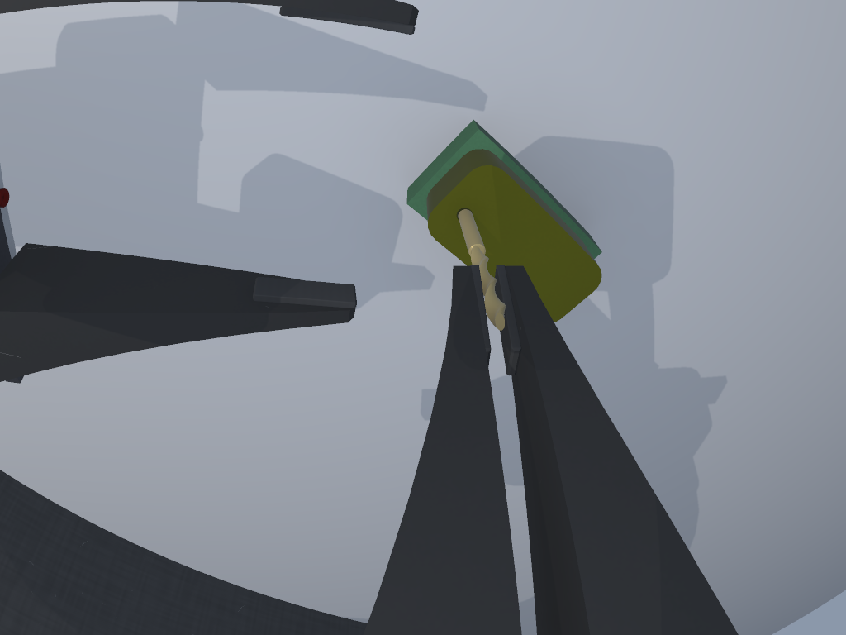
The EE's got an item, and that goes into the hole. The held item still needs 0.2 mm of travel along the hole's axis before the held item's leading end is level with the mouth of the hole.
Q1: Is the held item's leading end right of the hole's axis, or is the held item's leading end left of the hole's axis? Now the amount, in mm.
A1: right, 0.1 mm
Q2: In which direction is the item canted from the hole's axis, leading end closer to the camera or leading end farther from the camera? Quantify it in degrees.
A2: farther, 1°
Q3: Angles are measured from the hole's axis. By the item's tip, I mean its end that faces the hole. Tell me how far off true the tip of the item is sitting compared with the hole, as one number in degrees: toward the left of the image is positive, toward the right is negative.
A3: 2°
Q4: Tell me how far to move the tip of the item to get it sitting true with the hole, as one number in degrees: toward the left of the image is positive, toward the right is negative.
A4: -2°
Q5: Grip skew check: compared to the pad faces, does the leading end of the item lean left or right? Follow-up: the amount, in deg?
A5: left, 2°
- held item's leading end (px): [465, 215]
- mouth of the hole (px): [464, 215]
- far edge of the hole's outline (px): [466, 222]
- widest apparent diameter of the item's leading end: 14 px
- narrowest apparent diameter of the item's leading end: 13 px
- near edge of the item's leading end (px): [463, 209]
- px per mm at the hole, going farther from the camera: 3.5
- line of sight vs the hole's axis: 23°
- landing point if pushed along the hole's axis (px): [465, 215]
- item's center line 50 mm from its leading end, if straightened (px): [489, 327]
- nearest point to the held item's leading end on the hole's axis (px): [464, 215]
